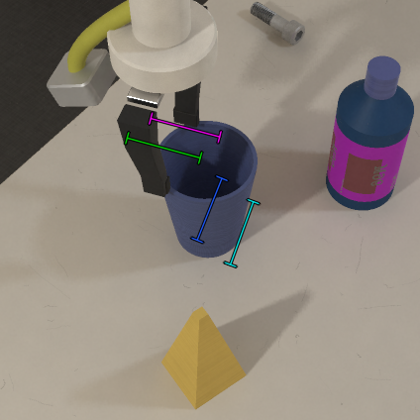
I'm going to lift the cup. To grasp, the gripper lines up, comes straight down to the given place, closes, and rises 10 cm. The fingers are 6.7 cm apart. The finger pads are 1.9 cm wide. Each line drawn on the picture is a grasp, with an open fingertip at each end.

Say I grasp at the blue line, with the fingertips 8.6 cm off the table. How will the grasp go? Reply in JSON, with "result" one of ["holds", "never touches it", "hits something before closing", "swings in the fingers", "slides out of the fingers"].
{"result": "holds"}
